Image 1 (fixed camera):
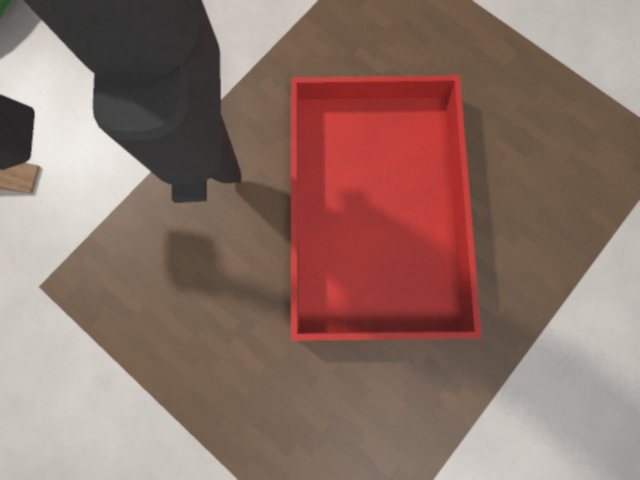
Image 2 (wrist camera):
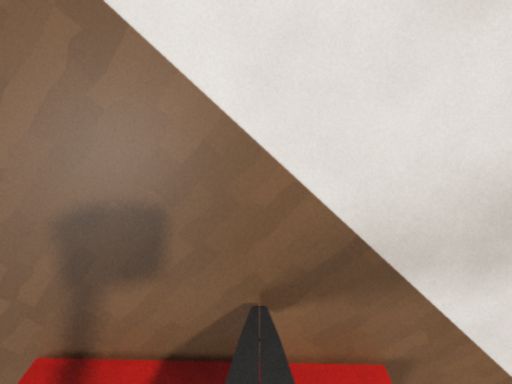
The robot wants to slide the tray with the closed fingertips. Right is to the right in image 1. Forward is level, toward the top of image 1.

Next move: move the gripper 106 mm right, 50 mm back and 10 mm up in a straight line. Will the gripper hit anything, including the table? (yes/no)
yes
